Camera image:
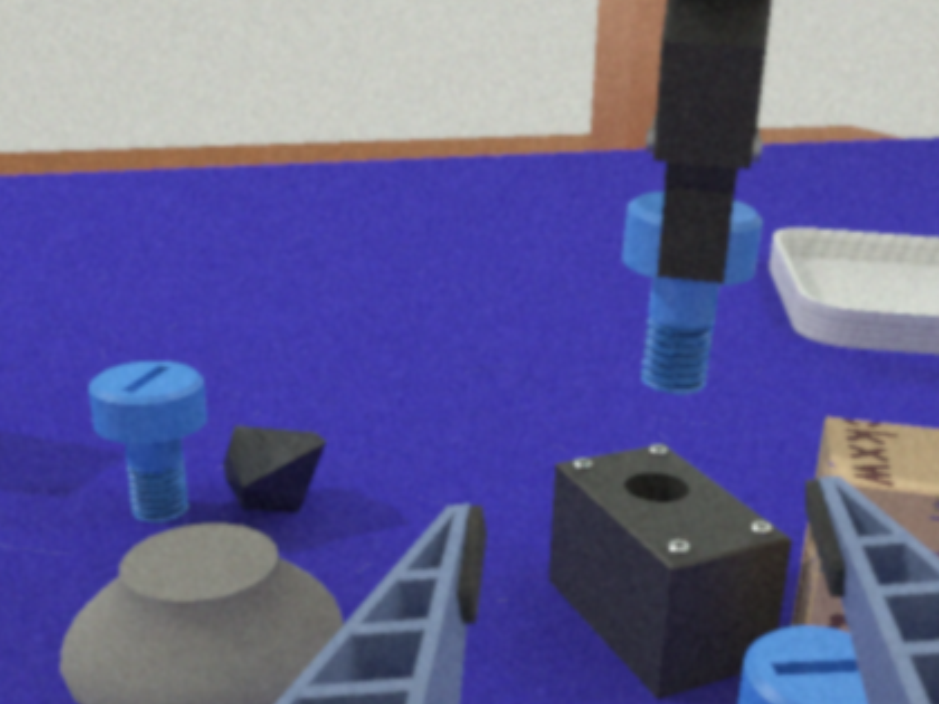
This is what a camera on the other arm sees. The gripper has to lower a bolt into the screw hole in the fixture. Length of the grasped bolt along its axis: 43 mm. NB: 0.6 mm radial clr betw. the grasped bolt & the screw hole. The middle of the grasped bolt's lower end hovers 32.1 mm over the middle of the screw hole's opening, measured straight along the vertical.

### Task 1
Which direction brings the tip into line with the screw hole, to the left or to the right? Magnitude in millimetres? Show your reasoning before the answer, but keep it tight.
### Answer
Tip at [673, 382], screw hole at [656, 487]
Gap along the axis ≈ 32.1 mm
Pushed straight in, it lands at [661, 500]
Its miss has a component of 5.6 px to the right
Scale that way ≈ 3.92 px/mm
Offset = 5.6 / 3.92 = 1.4 mm
Answer: left, 1.4 mm

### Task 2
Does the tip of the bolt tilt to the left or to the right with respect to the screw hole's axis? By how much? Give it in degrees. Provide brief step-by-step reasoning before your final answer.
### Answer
Tip at [673, 382]
20 mm back along its center line: [683, 303]
If it were straight, that would be at [681, 302]
The difference has a component of 2.4 px to the right
At about 4.3 px/mm, that's 2.4 / 4.3 = 0.6 mm
Its top leans asin(0.6 / 20) = 2° that way, so its tip points to the left
Answer: left, 2°

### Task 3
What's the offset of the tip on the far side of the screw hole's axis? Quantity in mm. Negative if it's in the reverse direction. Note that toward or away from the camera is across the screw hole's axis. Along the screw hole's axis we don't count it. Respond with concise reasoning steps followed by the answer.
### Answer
Tip at [673, 382], screw hole at [656, 487]
Gap along the axis ≈ 32.1 mm
Pushed straight in, it lands at [661, 500]
Its miss has a component of 12.5 px nearer to the camera
Scale that way ≈ 1.77 px/mm
Offset = 12.5 / 1.77 = 7.1 mm
Answer: -7.1
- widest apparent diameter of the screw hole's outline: 66 px
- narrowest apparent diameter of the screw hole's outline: 29 px
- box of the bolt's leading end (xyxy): [643, 370, 702, 394]
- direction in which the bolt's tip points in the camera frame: [-0.09, 0.90, 0.43]
